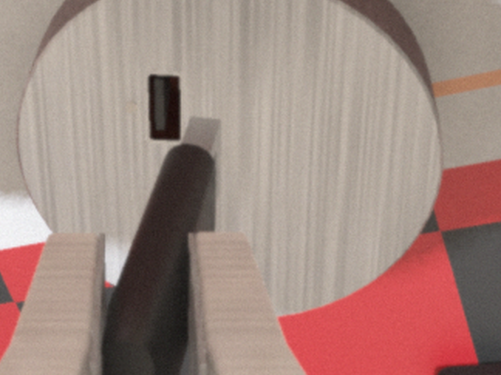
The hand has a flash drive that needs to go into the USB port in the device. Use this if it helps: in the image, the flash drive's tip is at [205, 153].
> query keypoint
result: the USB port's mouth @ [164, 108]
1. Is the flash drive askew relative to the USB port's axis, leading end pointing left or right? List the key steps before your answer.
Leading end at [205, 153]
30 mm back along its center line: [163, 284]
If it were straight, that would be at [189, 305]
The difference has a component of 28.4 px left
At about 8.39 px/mm, that's 28.4 / 8.39 = 3.4 mm
Its rear end leans asin(3.4 / 30) = 7° that way, so its leading end points right
Answer: right
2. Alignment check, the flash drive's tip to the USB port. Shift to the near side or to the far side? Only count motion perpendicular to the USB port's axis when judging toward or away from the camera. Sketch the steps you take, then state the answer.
Leading end at [205, 153], USB port at [164, 108]
Gap along the axis ≈ 17.5 mm
Pushed straight in, it lands at [212, 85]
Its miss has a component of 29.2 px to the near side
Scale that way ≈ 5.23 px/mm
Offset = 29.2 / 5.23 = 5.6 mm
Answer: far side
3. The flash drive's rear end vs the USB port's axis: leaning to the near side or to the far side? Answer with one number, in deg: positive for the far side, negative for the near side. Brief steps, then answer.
If it were straight, the flash drive would be seen about 37° from end-on
It's seen about 33° from end-on
Its rear end leans 37 - 33 = 4° to the near side, so its leading end points to the far side
Answer: -4
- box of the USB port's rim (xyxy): [147, 73, 181, 141]
